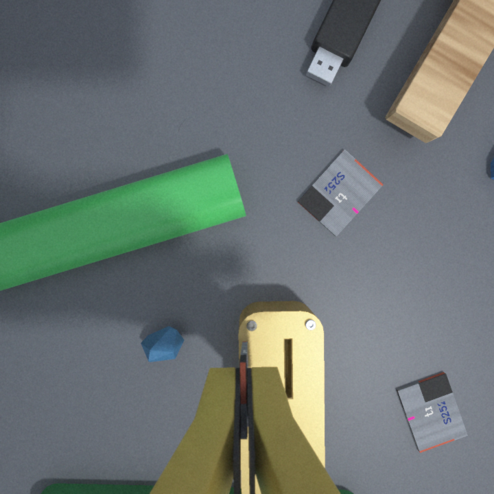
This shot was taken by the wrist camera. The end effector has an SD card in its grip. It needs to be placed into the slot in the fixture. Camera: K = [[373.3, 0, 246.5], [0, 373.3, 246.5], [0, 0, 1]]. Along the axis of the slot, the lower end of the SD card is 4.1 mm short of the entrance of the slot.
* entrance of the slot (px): [288, 369]
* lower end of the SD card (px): [245, 371]
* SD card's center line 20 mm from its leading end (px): [244, 388]
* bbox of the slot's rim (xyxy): [284, 339, 292, 398]
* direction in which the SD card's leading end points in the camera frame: [0.02, 0.05, 1.00]
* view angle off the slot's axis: 22°
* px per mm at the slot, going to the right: 2.4
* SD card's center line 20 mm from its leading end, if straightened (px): [245, 393]
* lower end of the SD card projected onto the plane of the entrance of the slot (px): [245, 367]
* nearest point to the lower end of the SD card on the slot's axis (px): [289, 372]
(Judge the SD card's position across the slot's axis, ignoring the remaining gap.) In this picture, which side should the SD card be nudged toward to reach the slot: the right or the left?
It should be nudged toward the right.
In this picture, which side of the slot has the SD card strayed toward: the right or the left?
It has strayed toward the left.
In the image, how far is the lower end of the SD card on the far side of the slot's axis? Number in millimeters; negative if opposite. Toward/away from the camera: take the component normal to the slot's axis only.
-3.4
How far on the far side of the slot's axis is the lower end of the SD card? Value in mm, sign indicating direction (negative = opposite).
-3.4
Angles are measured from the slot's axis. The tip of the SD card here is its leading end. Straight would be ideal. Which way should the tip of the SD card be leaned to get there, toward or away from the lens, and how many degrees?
Toward the lens, 6°
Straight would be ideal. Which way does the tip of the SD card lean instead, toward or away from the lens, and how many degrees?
Away from the lens, 6°
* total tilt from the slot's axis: 6°
